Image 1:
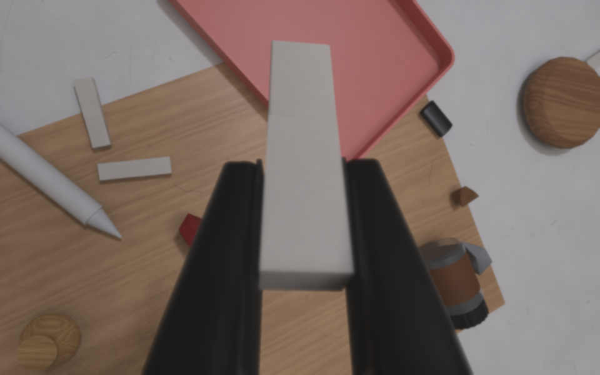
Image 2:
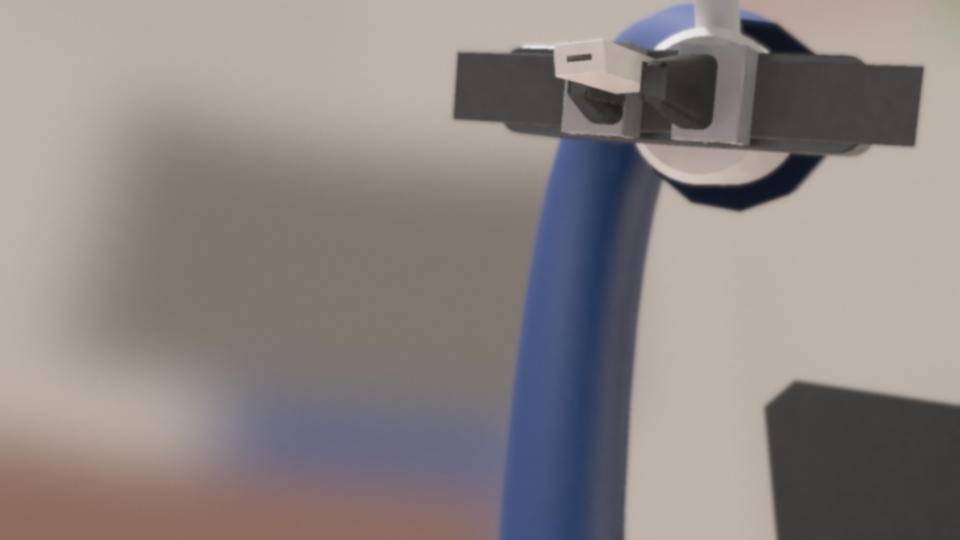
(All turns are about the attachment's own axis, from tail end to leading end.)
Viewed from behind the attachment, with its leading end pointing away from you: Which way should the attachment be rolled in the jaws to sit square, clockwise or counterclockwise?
Counterclockwise
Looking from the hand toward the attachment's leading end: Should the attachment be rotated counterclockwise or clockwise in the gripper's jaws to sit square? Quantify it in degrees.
Counterclockwise, 7 degrees
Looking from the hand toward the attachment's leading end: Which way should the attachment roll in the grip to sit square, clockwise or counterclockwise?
Counterclockwise
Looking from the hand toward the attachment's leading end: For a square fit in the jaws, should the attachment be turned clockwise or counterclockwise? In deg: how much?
Counterclockwise, 7 degrees
